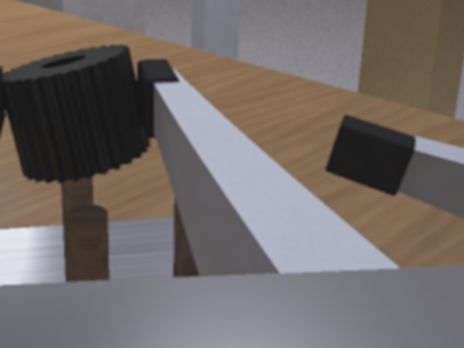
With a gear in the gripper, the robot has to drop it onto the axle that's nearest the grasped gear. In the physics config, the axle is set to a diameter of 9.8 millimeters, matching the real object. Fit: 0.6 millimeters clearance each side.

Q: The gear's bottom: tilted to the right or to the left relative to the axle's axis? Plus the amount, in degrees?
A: right, 11°
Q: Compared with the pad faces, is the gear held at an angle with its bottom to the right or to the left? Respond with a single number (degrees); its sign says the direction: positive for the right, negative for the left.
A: +11
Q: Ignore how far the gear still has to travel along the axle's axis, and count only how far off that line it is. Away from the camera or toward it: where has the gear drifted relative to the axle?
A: Away from it
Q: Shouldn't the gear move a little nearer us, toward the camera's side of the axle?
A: Yes
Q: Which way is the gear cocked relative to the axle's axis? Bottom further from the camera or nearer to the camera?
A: nearer
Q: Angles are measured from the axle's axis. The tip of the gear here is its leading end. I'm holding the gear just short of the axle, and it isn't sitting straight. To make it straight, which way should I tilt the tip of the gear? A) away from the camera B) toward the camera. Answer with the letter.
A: A
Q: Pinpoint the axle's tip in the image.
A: [88, 214]
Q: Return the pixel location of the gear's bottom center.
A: [86, 156]
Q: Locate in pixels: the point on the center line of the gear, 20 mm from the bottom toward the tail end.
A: [66, 76]
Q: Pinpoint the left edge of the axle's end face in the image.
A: [67, 214]
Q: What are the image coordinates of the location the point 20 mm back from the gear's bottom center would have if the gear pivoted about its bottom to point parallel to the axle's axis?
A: [83, 76]
